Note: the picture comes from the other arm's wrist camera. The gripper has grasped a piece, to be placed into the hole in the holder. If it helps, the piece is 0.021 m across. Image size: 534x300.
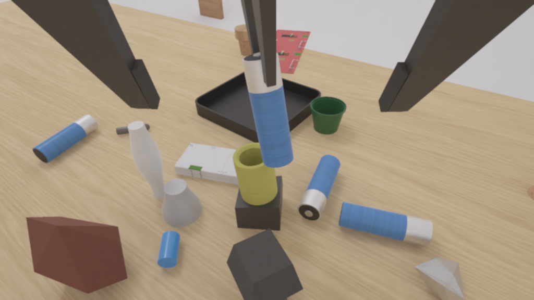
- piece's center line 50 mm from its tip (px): (265, 89)
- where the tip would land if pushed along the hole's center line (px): (279, 173)

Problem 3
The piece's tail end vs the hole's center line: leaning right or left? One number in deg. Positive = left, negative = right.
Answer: +2.4

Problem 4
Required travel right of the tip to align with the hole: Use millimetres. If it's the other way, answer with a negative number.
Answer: -17.9

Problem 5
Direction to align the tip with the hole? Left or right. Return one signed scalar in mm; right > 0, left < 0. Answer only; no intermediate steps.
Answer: -17.9
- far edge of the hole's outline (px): (251, 146)
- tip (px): (278, 159)
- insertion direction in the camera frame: [0.11, 0.76, 0.64]
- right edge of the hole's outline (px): (266, 152)
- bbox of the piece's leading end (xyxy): [263, 152, 293, 168]
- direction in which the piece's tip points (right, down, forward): [0.17, 0.86, 0.48]

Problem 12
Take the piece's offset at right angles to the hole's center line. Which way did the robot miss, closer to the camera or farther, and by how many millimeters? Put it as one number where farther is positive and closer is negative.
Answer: -25.0 mm

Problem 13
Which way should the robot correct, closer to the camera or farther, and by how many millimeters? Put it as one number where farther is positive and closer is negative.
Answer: +25.0 mm

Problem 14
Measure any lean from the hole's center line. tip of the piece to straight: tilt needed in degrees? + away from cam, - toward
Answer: +10.9°

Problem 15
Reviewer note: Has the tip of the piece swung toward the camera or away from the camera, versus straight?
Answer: The tip has swung 10.9° toward the camera.
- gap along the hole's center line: 12.7 mm
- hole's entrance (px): (252, 154)
